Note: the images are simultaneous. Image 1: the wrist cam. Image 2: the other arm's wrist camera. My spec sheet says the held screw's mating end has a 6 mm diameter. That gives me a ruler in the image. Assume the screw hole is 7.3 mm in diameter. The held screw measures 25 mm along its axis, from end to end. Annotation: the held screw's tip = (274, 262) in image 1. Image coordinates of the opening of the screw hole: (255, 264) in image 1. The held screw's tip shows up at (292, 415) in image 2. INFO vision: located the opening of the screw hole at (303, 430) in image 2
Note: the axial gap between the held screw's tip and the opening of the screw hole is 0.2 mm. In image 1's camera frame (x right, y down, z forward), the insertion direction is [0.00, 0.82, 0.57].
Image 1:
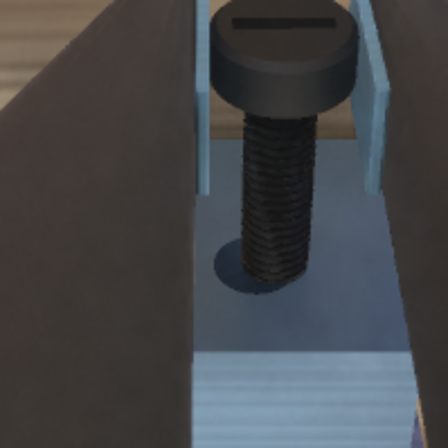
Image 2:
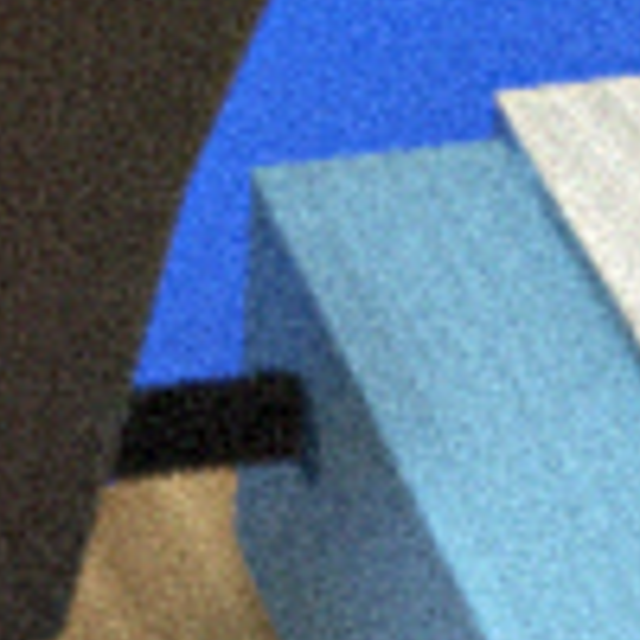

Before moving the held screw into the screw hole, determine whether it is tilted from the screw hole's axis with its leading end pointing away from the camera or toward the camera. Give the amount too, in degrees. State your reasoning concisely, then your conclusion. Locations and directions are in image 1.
Leading end at (274, 262)
20 mm back along its center line: (282, 76)
If it were straight, that would be at (282, 73)
The difference has a component of 3.0 px toward the camera
At about 7.34 px/mm, that's 3.0 / 7.34 = 0.4 mm
Its rear end leans asin(0.4 / 20) = 1° that way, so its leading end points away from the camera
So: Away, 1°

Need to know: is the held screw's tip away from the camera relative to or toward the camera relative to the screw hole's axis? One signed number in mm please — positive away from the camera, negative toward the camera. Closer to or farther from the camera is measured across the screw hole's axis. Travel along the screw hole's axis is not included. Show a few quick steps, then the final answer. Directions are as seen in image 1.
Image 1: leading end at (274, 262), screw hole at (255, 264)
Image 2: leading end at (292, 415), screw hole at (303, 430)
Let g be the gap along the axis, d the offset away from image 1's camera, and s the offset to the right in image 1
s ≈ 1.7 mm
In image 1 it looks 0.2 mm out along the axis: 0.73 g + 0.69 d - 0.01 s = 0.2
In image 2 it looks 0.5 mm out along the axis: 0.97 g + 0.16 d + 0.19 s = 0.5
Solving: g = 0.2 mm, d = 0.1 mm
So: 0.1

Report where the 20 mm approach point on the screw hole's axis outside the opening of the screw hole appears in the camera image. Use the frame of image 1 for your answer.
(260, 76)

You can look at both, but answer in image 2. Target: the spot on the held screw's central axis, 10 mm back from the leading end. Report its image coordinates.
(129, 434)

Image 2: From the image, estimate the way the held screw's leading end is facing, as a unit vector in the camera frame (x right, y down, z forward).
[0.96, -0.11, 0.26]

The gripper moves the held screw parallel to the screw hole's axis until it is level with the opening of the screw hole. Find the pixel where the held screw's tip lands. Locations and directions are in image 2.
(295, 414)

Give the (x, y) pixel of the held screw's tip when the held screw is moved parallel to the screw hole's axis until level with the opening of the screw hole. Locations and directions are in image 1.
(274, 264)

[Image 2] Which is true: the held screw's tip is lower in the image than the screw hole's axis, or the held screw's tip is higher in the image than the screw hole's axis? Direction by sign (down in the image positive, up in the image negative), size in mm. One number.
-1.0

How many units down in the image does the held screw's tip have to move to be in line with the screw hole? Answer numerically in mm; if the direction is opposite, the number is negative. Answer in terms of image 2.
1.0

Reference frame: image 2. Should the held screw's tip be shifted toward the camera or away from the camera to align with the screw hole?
Toward

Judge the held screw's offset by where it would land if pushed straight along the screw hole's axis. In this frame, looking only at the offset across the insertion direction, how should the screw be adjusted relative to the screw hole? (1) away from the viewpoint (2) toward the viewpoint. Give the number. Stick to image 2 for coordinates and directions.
2
